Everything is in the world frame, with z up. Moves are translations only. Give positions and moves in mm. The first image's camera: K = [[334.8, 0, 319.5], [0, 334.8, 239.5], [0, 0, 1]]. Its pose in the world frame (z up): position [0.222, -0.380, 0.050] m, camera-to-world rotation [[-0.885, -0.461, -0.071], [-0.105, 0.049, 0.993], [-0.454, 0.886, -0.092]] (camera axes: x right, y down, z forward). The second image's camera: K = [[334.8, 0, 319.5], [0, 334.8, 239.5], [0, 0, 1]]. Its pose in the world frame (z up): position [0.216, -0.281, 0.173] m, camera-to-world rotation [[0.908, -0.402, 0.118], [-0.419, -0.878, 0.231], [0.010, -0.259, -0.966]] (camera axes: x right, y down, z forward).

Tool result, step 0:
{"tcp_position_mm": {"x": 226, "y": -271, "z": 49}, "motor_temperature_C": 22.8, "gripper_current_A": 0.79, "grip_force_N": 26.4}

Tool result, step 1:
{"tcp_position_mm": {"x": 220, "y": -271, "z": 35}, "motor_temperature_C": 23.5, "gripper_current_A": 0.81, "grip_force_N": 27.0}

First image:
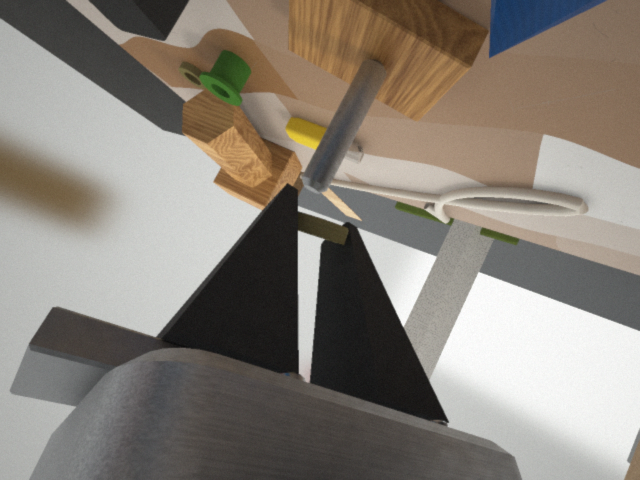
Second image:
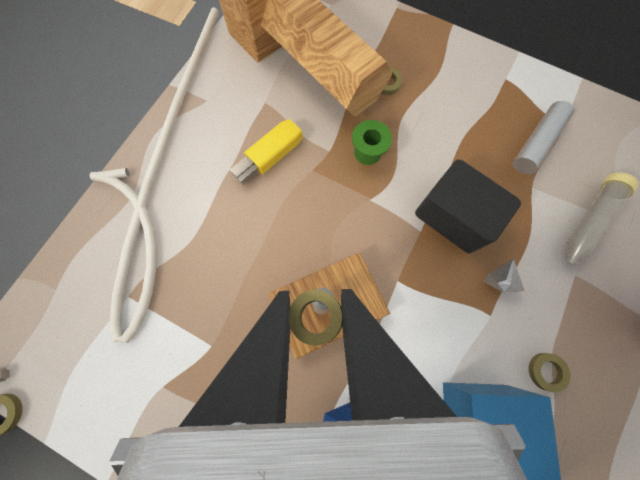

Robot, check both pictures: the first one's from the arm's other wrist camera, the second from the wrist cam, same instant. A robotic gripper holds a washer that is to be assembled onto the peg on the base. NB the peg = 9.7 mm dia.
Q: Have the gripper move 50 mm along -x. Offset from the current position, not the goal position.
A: {"x": -50, "y": 0, "z": 0}
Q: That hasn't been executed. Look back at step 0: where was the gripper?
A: {"x": 226, "y": -271, "z": 49}
